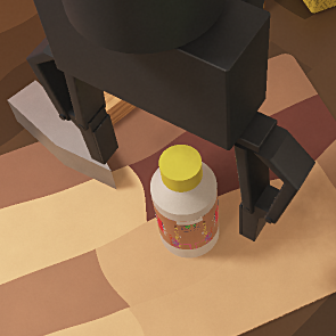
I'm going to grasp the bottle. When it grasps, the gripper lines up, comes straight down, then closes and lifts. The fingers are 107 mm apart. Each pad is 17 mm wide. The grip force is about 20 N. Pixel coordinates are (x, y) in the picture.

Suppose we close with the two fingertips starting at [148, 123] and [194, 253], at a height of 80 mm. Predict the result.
It's held firmly, and lifts cleanly.
